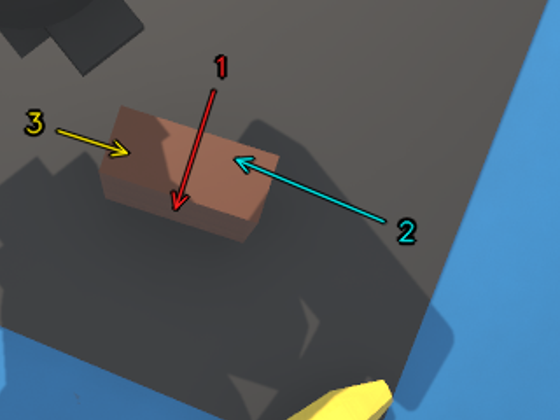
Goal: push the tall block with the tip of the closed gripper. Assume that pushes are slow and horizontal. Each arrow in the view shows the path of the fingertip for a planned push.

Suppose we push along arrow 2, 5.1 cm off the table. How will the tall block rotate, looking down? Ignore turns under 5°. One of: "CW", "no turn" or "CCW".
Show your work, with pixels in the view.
The push goes from (384, 221) to (236, 159).
In the view, it goes mostly left.
The center of mass is at (186, 178). Projected to the push's height, it's at (187, 171).
The push's line passes above the center of mass.
Pushing left, above the center of mass, turns it counterclockwise.
Answer: CCW
